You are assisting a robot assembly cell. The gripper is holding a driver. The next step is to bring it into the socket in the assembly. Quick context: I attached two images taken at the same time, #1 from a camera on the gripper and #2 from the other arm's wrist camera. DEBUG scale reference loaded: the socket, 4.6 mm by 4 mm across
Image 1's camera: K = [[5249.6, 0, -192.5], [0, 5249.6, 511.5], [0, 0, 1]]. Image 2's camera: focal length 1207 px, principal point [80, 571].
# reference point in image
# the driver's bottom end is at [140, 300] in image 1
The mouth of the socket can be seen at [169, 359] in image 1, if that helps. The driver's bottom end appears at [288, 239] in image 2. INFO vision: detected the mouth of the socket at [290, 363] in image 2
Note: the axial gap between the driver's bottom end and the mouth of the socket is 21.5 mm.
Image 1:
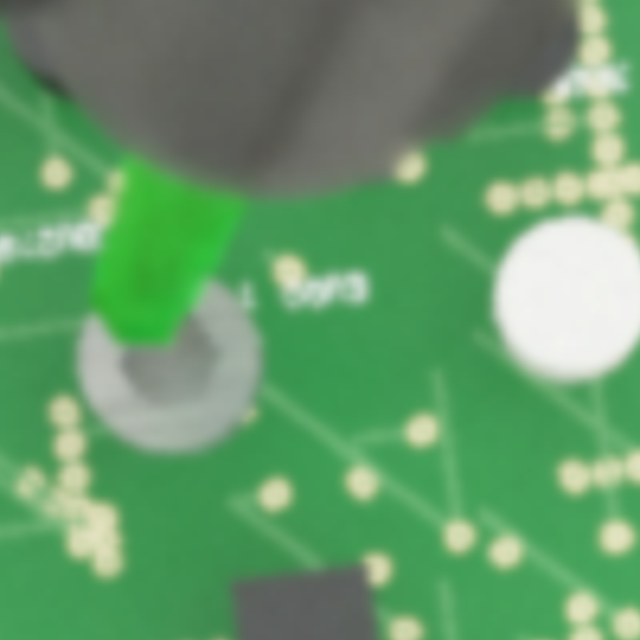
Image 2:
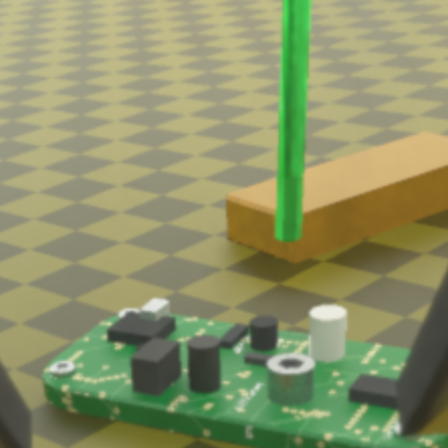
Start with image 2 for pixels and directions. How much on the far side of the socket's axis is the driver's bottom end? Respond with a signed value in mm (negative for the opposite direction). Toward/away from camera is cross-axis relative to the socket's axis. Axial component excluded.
0

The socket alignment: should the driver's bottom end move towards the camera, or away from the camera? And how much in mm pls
0 mm

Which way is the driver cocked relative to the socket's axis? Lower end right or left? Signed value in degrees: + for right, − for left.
-1.3

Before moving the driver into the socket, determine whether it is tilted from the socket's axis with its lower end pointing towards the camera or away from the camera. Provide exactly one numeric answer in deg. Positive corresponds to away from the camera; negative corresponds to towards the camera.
-5.7
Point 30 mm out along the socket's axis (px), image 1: [130, 304]
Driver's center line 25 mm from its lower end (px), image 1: [170, 222]
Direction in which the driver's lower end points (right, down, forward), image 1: [0.02, 0.07, 1.00]
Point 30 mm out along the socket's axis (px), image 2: [293, 186]
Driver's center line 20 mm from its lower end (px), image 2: [293, 107]
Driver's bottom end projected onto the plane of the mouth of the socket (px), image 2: [286, 362]
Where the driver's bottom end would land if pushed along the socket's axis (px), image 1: [167, 340]

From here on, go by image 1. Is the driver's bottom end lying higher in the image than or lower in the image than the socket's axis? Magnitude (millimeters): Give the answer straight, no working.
1 mm higher

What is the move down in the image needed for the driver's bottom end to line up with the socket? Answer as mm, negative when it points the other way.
1
